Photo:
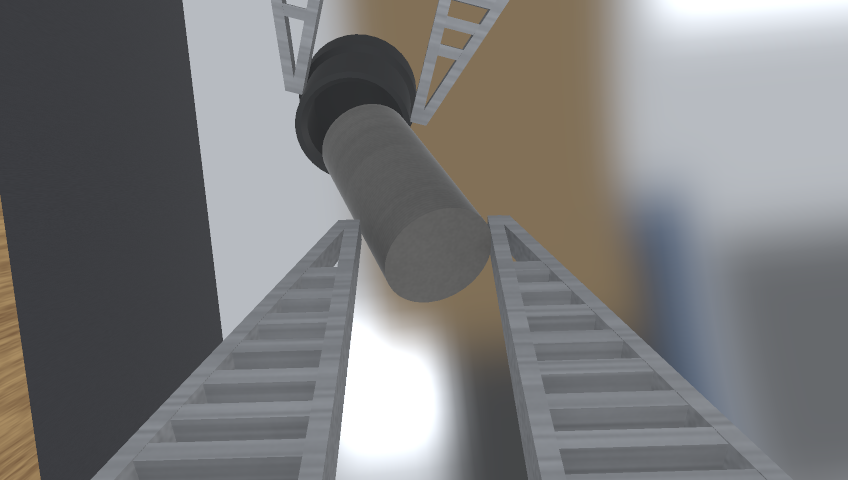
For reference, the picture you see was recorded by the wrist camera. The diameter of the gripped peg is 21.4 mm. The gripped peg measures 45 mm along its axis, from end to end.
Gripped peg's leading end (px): (366, 146)
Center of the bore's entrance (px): (352, 128)
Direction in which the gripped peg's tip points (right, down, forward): [-0.36, -0.55, 0.75]
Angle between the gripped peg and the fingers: 21°
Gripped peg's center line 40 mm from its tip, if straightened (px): (354, 233)
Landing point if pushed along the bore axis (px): (368, 132)
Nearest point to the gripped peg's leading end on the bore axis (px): (350, 141)
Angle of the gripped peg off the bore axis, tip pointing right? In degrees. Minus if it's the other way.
-21
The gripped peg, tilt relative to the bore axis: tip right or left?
Left
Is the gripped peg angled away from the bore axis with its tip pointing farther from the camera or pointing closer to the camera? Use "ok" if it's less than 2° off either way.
ok
